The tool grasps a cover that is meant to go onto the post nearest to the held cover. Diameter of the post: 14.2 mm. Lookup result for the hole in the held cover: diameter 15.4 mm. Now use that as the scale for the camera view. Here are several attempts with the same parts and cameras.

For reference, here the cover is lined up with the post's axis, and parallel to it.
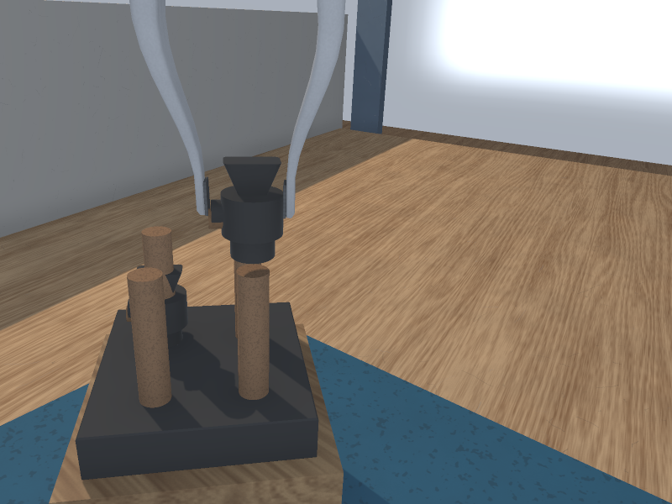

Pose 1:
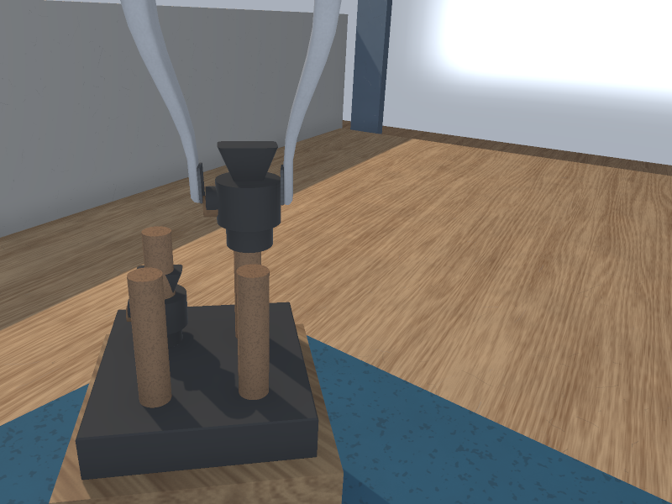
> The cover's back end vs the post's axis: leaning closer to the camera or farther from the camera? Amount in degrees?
0°
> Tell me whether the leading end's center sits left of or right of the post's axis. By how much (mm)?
left, 1.2 mm
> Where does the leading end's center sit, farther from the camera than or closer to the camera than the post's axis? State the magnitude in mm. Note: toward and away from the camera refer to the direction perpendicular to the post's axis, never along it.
closer, 6.8 mm
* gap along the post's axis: 15.1 mm

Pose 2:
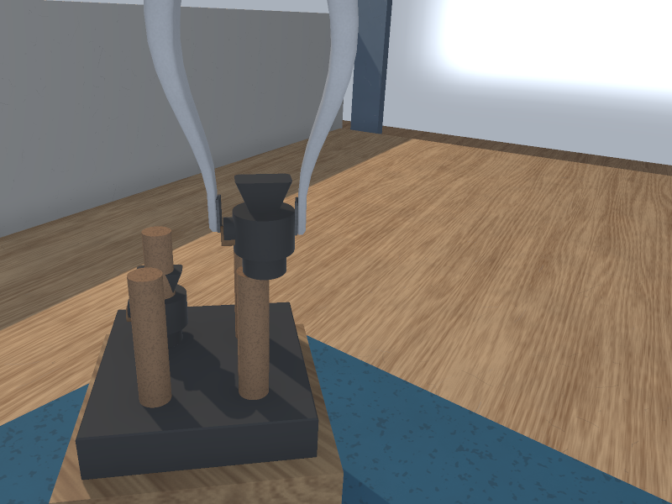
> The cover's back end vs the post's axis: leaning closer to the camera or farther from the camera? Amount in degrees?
closer, 1°
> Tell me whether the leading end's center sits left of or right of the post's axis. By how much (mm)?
right, 5.1 mm
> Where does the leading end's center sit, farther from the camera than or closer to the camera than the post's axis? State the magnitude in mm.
closer, 0.7 mm
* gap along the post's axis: 0.4 mm

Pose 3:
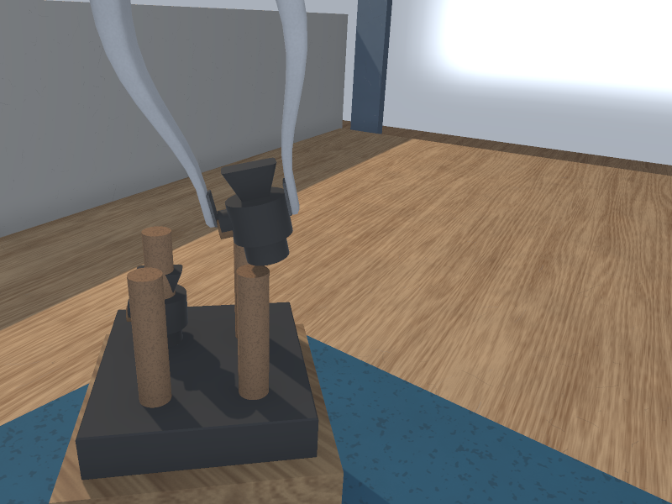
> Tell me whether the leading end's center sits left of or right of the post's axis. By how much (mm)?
right, 6.6 mm
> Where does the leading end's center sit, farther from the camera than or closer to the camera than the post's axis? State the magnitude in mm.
farther, 4.1 mm
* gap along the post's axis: 4.8 mm

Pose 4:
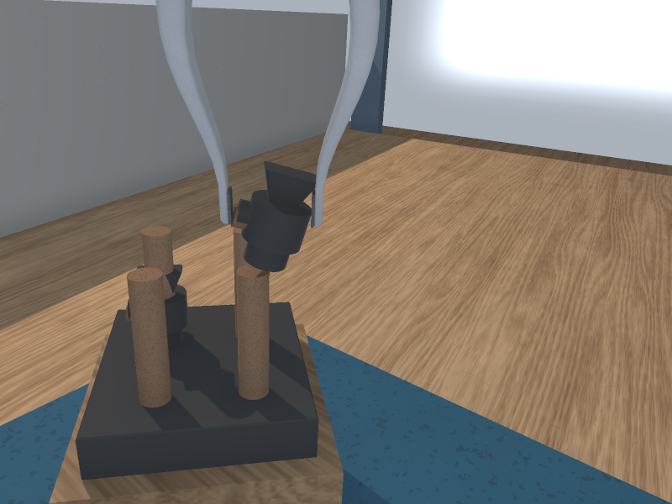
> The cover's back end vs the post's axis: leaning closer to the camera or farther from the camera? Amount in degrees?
closer, 2°
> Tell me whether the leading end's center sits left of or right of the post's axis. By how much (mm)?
right, 5.0 mm
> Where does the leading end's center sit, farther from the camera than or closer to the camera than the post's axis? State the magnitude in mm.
closer, 0.7 mm
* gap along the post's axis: 4.8 mm

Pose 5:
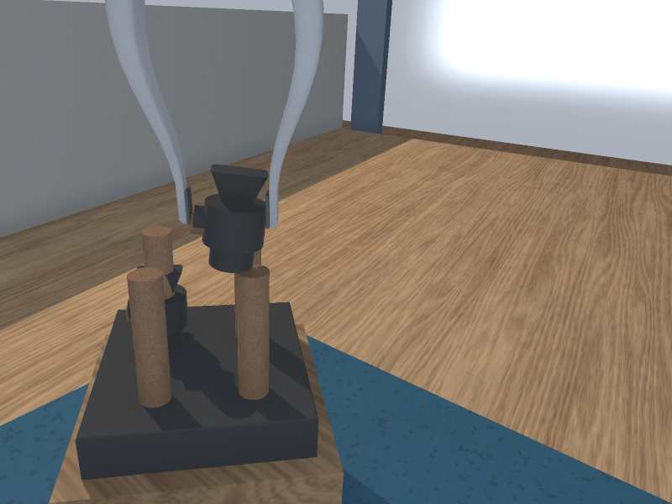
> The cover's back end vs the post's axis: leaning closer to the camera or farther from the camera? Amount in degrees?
0°
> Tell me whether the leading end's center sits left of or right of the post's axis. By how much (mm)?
left, 9.3 mm
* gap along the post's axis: 2.9 mm

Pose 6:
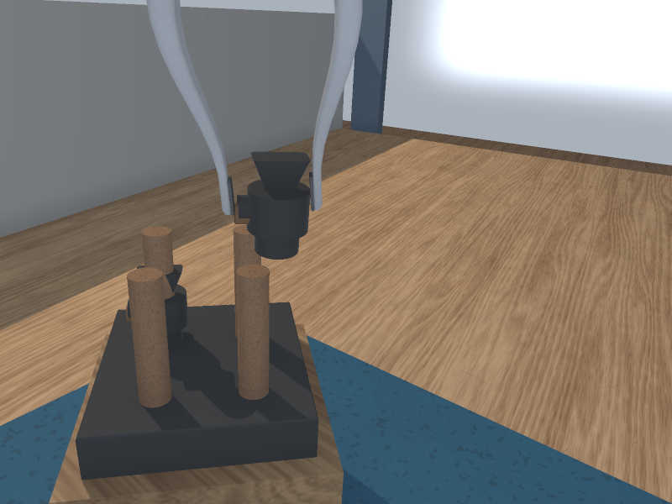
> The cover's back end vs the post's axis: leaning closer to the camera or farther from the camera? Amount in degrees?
closer, 3°
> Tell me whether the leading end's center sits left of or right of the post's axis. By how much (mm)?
right, 10.1 mm
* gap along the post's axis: 9.8 mm
